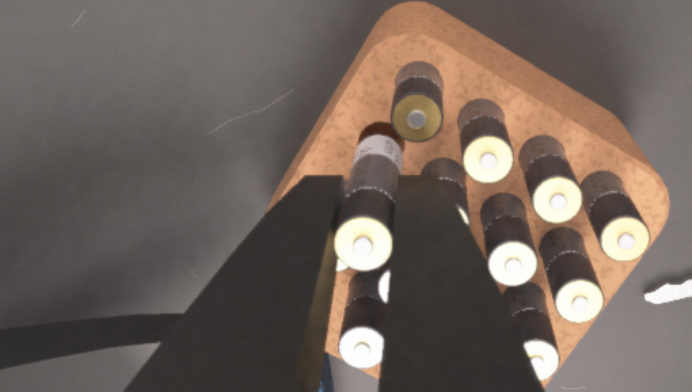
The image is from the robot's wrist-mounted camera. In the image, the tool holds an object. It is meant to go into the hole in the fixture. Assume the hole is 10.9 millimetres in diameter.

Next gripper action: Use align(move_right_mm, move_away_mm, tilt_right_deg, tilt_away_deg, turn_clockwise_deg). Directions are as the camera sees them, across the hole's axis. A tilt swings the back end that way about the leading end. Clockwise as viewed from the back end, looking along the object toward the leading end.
align(0.0, 0.1, 0, 0, 0)
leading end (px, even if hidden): (378, 157)
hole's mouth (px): (381, 144)
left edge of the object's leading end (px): (356, 153)
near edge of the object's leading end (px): (382, 135)
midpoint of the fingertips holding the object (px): (371, 193)
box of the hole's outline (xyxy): [357, 121, 404, 166]
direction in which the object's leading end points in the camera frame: [0.00, -0.28, 0.96]

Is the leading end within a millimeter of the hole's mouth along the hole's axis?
no
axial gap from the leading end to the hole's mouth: 9.2 mm
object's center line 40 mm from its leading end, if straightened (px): (365, 234)
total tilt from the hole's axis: 0°
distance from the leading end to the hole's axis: 0.1 mm
